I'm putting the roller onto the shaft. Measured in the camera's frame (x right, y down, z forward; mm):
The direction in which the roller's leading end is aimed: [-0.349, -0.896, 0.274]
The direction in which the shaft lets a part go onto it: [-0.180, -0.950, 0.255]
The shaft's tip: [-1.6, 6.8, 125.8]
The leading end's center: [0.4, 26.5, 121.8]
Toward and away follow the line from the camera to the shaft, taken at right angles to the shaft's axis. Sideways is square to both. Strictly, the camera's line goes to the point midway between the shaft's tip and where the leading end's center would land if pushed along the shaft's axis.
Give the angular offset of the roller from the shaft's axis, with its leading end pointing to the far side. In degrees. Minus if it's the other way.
2

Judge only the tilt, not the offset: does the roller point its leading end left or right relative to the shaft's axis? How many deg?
left, 10°

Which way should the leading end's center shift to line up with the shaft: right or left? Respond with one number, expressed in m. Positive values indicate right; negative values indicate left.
0.0016

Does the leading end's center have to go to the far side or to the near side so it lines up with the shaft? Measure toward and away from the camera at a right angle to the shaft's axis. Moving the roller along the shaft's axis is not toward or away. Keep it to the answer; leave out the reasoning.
near side
